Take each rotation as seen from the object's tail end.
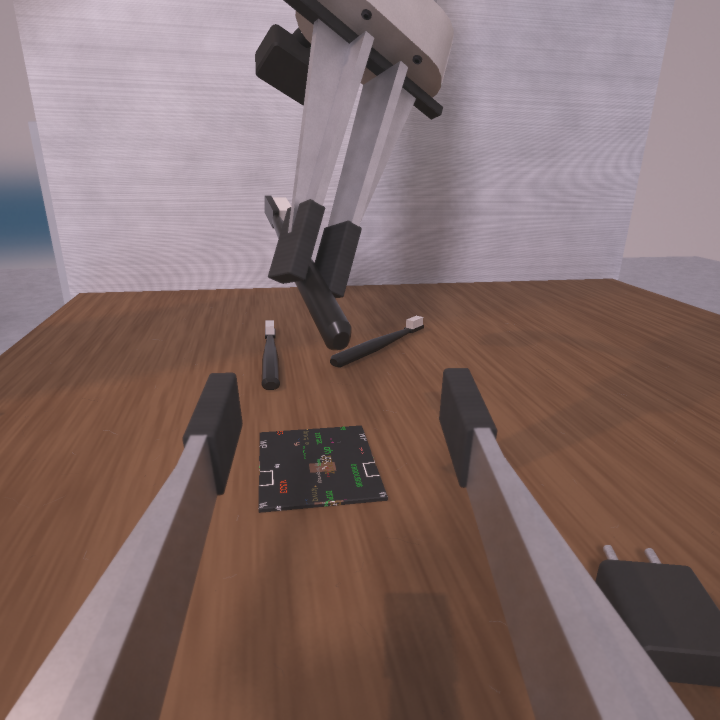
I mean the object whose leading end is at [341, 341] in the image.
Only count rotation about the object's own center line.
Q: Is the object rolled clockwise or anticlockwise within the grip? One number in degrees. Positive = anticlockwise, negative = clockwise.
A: -28.6
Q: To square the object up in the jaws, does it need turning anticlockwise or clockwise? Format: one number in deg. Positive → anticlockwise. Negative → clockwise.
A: 28.6
